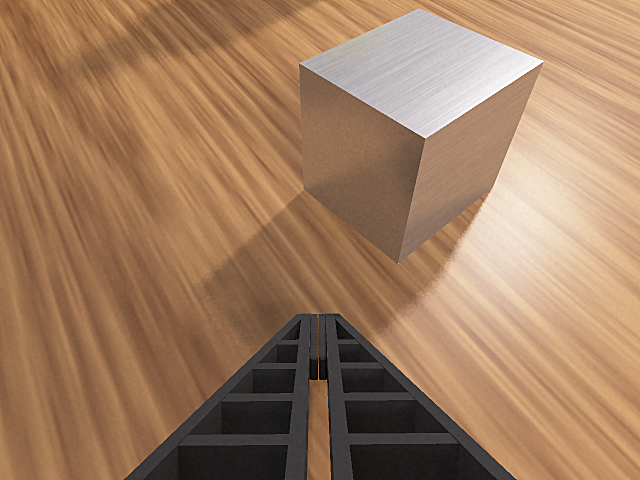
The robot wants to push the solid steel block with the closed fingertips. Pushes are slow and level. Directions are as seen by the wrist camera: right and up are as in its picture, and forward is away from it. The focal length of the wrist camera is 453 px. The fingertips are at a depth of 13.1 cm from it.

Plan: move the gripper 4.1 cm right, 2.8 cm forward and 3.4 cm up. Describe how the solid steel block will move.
It slides, and turns counterclockwise by about 15° (seen from above).

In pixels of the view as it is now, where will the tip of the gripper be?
(434, 212)
